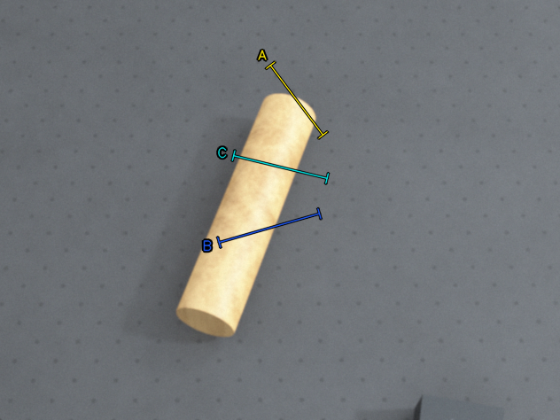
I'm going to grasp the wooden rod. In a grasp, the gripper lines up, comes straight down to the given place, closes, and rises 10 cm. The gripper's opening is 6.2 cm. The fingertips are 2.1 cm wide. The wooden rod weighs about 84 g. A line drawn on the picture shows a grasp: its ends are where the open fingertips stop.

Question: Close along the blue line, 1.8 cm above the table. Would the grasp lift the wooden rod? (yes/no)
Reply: no
